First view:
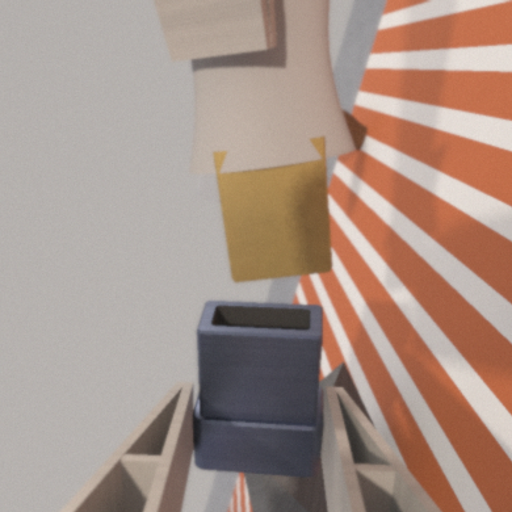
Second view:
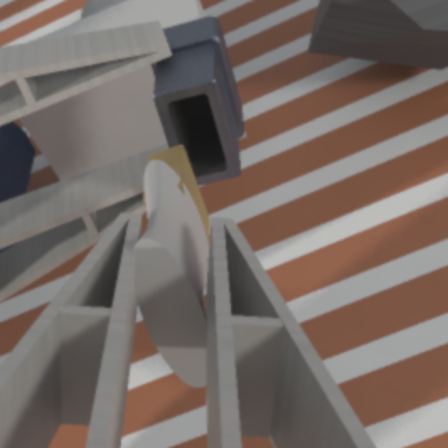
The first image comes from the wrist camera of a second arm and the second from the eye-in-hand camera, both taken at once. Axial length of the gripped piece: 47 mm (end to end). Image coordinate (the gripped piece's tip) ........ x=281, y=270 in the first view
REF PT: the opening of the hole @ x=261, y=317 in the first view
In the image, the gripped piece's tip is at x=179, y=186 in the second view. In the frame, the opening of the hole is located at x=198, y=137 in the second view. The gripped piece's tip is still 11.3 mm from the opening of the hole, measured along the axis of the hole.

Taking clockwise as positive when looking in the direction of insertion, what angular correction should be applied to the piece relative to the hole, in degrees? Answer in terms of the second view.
3°
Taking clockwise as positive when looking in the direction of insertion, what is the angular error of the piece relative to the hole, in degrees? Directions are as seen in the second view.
-3°
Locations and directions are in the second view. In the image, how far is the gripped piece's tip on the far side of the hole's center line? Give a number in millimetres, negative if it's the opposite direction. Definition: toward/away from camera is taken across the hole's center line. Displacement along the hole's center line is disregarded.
4.6
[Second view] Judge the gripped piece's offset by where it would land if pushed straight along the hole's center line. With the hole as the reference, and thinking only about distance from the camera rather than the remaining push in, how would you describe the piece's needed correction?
Closer to the camera
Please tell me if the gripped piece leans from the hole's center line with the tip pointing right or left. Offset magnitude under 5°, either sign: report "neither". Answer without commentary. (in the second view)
neither
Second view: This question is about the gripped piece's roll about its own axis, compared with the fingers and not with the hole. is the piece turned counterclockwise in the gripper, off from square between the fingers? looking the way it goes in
yes
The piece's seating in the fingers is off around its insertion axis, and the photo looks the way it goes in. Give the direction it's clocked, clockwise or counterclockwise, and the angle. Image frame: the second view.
counterclockwise, 22°
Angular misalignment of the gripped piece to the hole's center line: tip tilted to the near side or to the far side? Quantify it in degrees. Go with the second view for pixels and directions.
far side, 8°
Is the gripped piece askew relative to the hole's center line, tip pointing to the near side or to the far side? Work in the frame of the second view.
far side
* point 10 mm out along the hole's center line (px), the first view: x=262, y=265
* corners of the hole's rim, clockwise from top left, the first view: x=216, y=305, x=310, y=309, x=310, y=330, x=210, y=325
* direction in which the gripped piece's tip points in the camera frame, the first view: [0.15, 0.84, 0.52]
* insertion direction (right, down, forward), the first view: [0.02, 0.82, 0.57]
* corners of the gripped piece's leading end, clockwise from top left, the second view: x=150, y=154, x=182, y=144, x=208, y=216, x=177, y=225
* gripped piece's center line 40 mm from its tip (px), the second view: x=174, y=291
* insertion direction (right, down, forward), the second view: [0.06, -0.55, 0.83]
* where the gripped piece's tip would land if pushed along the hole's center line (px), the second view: x=180, y=157
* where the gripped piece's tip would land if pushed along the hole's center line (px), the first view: x=279, y=330
